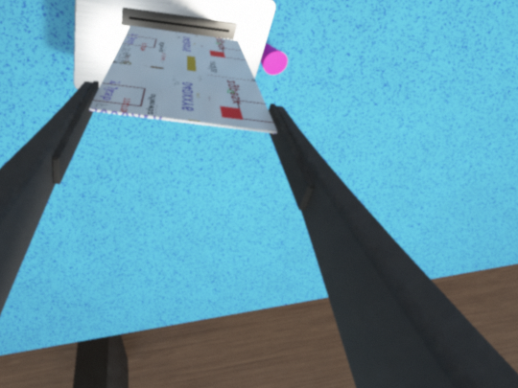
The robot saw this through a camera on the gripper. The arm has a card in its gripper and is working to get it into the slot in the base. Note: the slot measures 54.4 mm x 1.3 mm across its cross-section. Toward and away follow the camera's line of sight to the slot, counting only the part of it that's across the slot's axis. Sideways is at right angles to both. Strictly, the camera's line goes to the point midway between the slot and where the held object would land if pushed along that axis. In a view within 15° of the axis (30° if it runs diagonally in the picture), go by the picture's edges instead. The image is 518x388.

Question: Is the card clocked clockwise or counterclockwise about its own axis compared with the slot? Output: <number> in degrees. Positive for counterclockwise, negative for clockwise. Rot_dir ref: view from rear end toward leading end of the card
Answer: 2
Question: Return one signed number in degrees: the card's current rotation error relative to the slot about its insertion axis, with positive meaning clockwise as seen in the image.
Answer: -2
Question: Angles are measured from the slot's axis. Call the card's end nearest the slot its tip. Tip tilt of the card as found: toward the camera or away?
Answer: As found, the tip is tilted 5° away from the camera.
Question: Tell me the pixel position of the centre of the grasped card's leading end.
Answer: [184, 33]
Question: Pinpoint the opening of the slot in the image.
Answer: [180, 24]
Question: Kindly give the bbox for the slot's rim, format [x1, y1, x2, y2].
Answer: [130, 16, 227, 32]
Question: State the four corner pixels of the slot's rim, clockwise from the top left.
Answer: [131, 16], [227, 29], [227, 32], [130, 19]
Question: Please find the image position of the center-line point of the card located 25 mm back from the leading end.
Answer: [184, 50]
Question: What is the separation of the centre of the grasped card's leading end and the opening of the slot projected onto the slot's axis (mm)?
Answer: 15.2
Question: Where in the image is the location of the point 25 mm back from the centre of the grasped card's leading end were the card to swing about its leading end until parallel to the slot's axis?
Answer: [192, 51]
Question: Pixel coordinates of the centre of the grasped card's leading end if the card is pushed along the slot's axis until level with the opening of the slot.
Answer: [180, 24]
